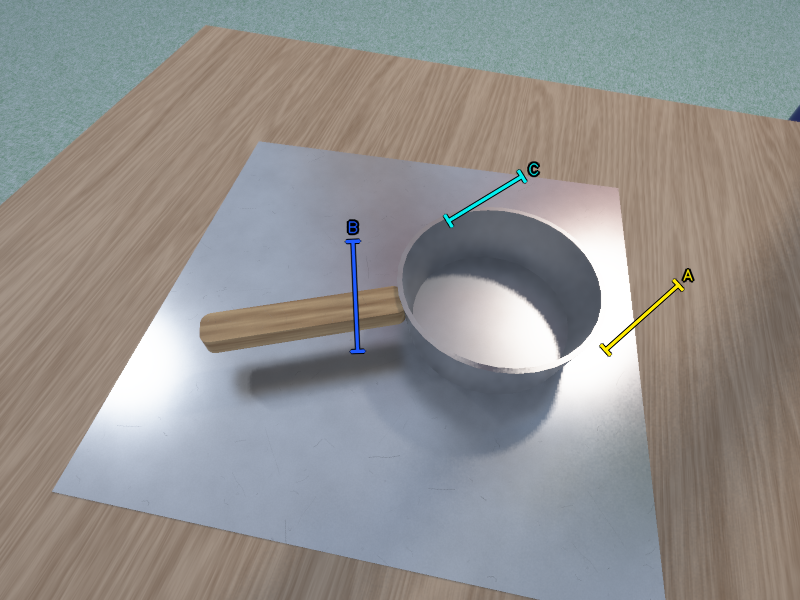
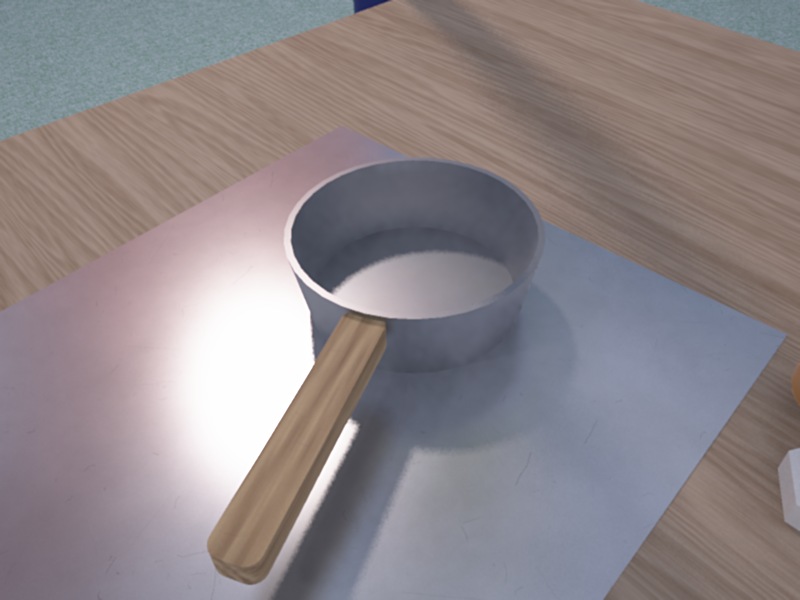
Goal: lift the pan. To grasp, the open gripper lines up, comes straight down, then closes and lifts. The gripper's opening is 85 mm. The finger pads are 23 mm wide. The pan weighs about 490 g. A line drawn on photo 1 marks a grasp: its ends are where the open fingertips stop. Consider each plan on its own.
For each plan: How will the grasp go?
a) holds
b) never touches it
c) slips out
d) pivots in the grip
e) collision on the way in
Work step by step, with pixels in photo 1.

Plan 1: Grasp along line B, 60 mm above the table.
Open fingertips: (352, 241) and (357, 351)
Way in: clear.
Between the pads: nothing. They close 16 mm short of it.
Answer: b

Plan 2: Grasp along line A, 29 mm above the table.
Open fingertips: (605, 350) and (678, 285)
Way in: a finger hits the pan at (602, 324).
Answer: e
